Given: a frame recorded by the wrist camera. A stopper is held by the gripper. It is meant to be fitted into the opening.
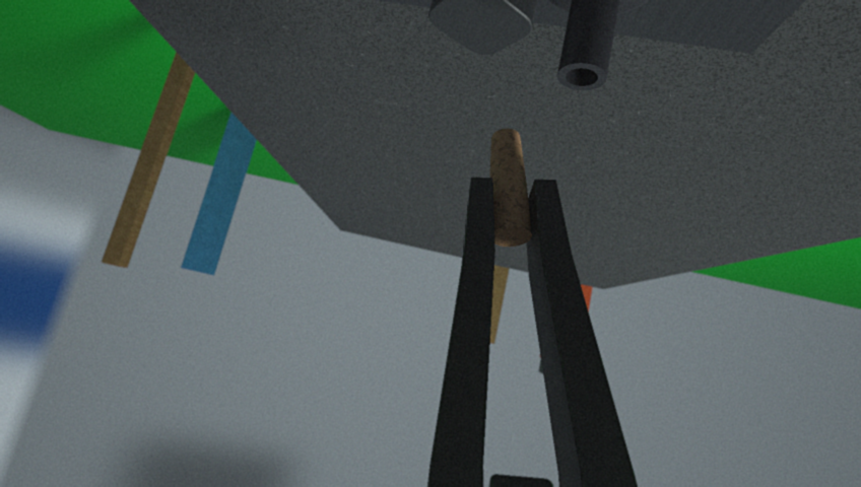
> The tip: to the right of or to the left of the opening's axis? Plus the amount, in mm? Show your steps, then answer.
Tip at (505, 138), opening at (581, 77)
Gap along the axis ≈ 41.9 mm
Pushed straight in, it lands at (527, 32)
Its miss has a component of 61.6 px left
Scale that way ≈ 2.65 px/mm
Offset = 61.6 / 2.65 = 23.2 mm
Final answer: 23.2 mm left
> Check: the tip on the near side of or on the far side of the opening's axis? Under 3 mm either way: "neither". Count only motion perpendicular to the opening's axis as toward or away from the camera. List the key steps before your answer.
Tip at (505, 138), opening at (581, 77)
Gap along the axis ≈ 41.9 mm
Pushed straight in, it lands at (527, 32)
Its miss has a component of 38.8 px to the near side
Scale that way ≈ 1.6 px/mm
Offset = 38.8 / 1.6 = 24.2 mm
Final answer: Near side
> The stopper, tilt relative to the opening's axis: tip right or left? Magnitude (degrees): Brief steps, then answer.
Tip at (505, 138)
30 mm back along its center line: (509, 210)
If it were straight, that would be at (488, 219)
The difference has a component of 19.9 px right
At about 3.07 px/mm, that's 19.9 / 3.07 = 6.5 mm
Its tail end leans asin(6.5 / 30) = 13° that way, so its tip points left
Final answer: 13° left
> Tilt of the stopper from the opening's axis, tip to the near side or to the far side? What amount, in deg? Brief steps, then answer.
If it were straight, the stopper would be seen about 65° from end-on
It's seen about 49° from end-on
Its tail end leans 65 - 49 = 16° to the near side, so its tip points to the far side
Final answer: 16° to the far side
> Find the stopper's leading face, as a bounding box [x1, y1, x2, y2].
[491, 128, 519, 147]
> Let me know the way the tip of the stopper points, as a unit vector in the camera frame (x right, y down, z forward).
[0.04, -0.88, 0.48]
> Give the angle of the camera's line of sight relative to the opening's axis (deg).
58
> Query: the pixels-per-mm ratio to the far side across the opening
1.4
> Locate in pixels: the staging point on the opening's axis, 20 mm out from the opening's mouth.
(573, 122)
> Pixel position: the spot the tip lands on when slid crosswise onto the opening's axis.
(564, 173)
